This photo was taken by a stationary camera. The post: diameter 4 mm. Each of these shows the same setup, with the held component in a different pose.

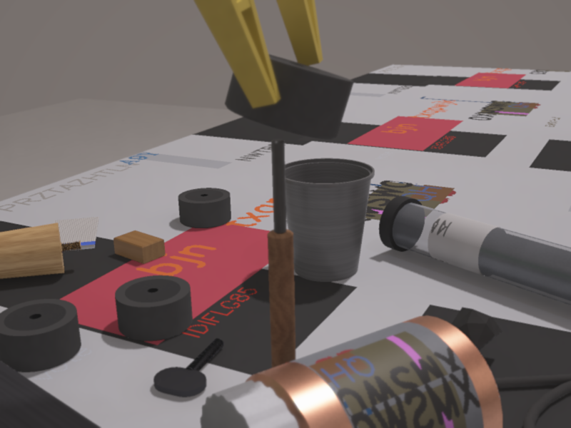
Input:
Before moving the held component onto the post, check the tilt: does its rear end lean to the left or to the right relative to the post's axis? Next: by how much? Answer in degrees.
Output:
Right, 18 degrees
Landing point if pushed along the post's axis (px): (280, 139)

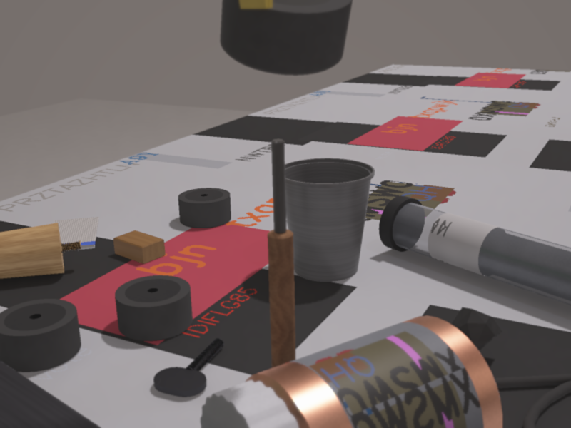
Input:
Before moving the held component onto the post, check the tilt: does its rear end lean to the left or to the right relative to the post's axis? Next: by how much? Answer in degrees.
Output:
Right, 7 degrees
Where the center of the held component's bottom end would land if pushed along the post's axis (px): (283, 142)
